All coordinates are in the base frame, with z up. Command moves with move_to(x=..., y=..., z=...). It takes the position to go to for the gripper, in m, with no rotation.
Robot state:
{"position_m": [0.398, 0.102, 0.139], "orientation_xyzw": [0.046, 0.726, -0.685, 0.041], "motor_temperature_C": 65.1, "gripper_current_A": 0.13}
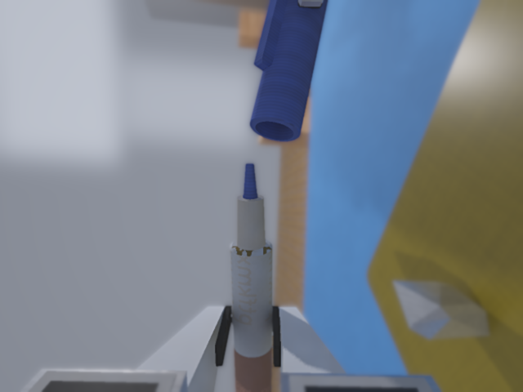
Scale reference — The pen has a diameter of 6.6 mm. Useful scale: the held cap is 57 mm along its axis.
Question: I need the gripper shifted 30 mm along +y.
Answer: move_to(x=0.398, y=0.132, z=0.139)
